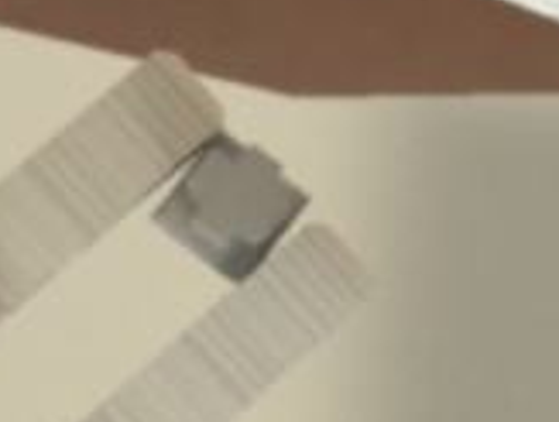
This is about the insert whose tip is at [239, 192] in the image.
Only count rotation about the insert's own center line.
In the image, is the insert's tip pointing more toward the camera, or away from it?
toward

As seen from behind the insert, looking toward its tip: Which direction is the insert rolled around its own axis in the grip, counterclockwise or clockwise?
clockwise

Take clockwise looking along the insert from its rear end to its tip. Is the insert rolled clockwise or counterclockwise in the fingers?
clockwise
